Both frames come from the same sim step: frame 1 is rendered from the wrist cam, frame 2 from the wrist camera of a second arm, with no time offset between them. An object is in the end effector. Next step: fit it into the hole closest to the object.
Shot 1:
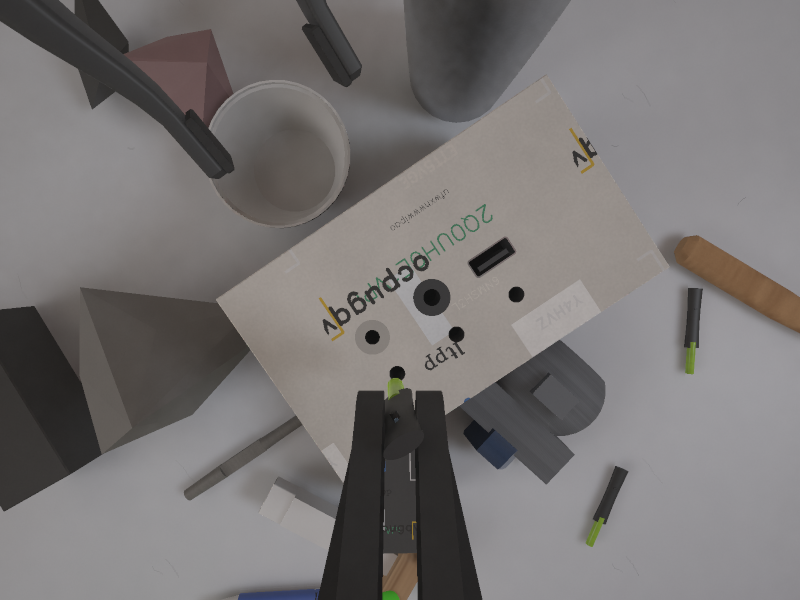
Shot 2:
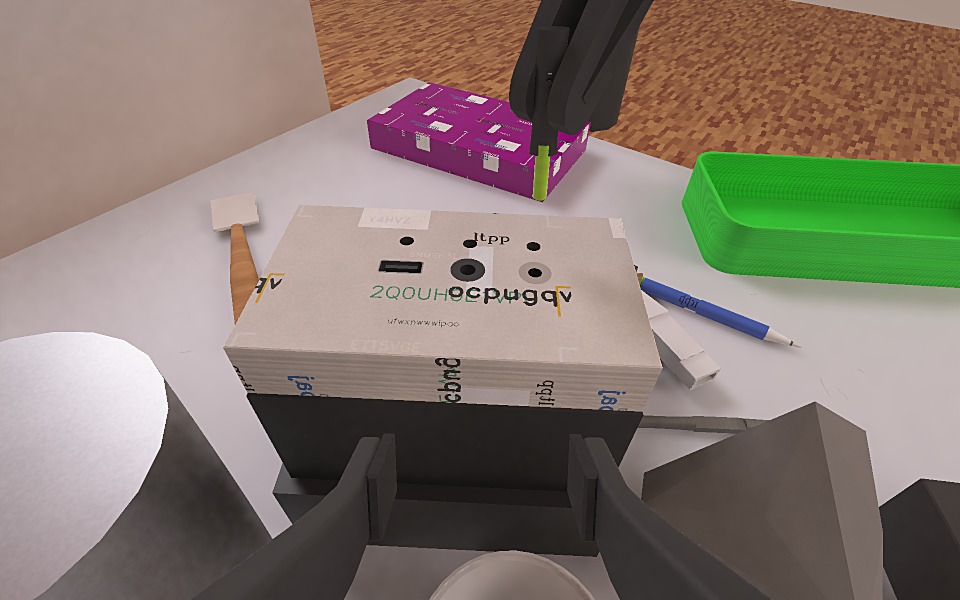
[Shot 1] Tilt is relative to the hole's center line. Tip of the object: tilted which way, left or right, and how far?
2.3° to the left
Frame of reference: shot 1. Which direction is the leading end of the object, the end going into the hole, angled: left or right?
left
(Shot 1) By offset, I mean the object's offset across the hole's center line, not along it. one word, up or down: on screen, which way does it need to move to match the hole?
down
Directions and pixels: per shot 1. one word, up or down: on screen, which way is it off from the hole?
up
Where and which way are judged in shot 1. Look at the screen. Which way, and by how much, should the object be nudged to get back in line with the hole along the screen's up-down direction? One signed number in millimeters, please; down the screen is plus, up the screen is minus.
+1 mm
